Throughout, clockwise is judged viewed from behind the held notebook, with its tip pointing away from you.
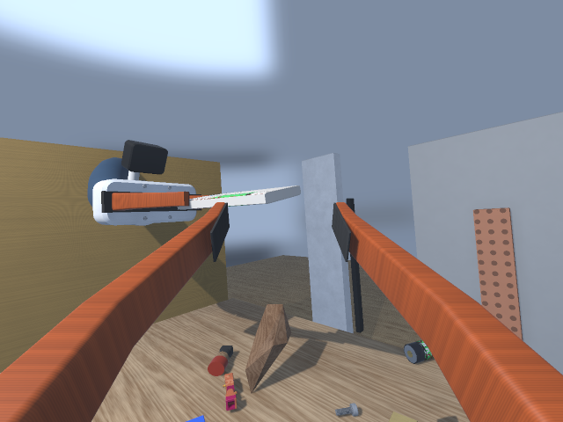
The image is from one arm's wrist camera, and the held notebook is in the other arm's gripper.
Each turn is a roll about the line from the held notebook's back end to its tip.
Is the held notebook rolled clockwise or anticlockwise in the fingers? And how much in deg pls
Clockwise, 9.4 degrees

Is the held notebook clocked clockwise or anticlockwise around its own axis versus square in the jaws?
Clockwise
